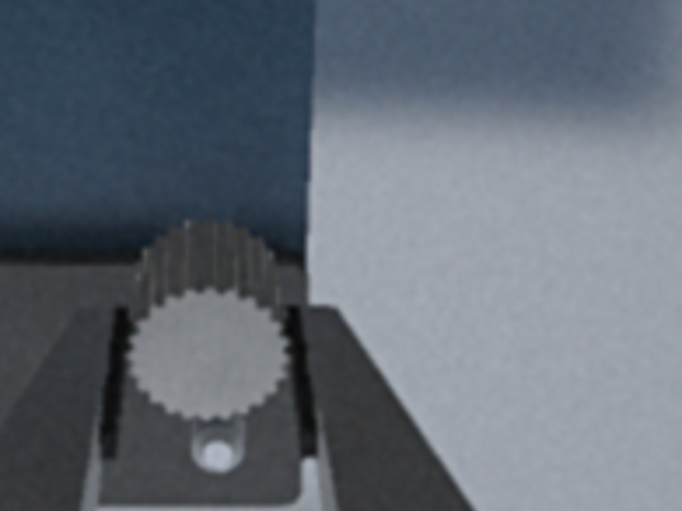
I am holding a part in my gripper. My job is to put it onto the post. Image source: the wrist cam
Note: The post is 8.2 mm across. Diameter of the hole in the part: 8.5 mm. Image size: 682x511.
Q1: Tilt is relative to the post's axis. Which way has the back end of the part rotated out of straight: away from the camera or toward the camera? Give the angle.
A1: Away from the camera, 10°
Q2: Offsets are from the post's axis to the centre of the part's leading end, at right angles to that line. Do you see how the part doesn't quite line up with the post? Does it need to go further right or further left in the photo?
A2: It needs to go further right.
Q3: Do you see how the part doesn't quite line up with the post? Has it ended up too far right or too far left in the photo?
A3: It's ended up too far left.
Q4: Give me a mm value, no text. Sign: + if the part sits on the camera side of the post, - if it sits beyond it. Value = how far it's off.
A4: 29.5
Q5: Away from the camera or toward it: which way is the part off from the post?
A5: toward
